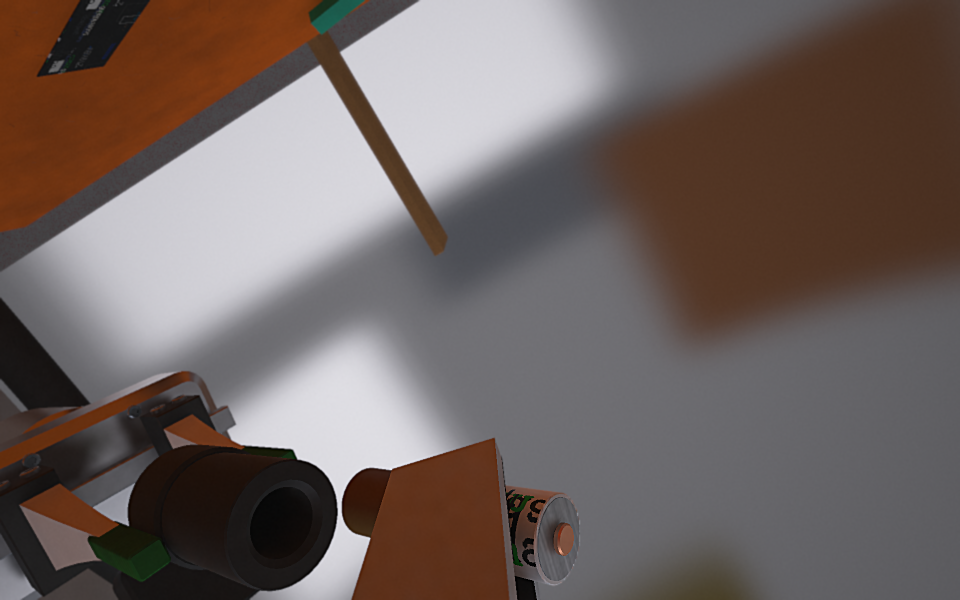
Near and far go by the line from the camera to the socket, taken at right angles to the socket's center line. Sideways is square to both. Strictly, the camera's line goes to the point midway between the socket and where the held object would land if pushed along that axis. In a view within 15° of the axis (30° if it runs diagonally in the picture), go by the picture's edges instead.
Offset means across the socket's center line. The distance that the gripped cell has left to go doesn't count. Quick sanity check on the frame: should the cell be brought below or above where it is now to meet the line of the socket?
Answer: Below
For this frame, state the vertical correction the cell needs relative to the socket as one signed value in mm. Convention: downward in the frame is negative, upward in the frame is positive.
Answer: -7.8 mm
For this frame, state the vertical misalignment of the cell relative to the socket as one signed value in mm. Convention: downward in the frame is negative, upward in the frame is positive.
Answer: +7.8 mm
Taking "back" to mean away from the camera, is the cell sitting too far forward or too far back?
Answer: too far back
